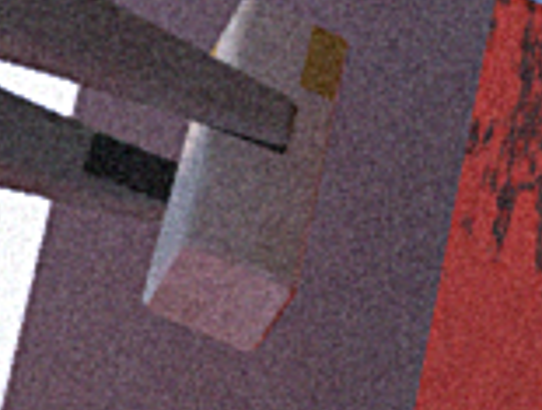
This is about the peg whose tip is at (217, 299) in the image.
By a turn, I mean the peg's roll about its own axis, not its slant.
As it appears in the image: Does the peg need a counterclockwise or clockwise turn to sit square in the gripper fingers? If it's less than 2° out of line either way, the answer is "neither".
counterclockwise
